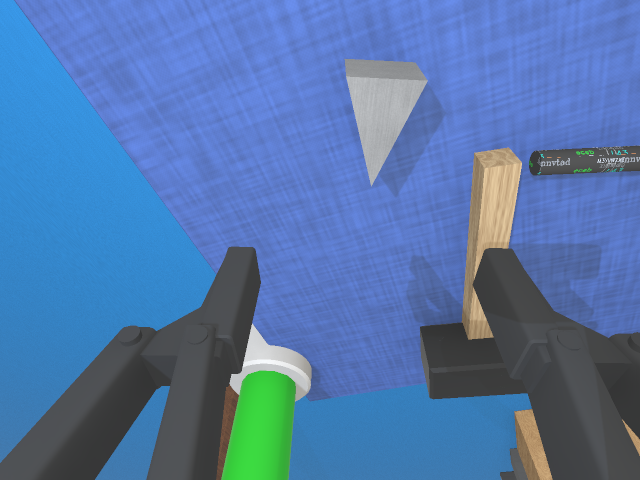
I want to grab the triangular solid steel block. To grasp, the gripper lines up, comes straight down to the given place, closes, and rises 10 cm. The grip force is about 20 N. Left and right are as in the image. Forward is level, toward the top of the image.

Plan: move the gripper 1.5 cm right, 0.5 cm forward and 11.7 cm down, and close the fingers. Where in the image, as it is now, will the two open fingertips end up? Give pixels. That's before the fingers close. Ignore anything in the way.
[320, 112] and [441, 111]

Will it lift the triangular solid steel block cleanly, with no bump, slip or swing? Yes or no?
Yes
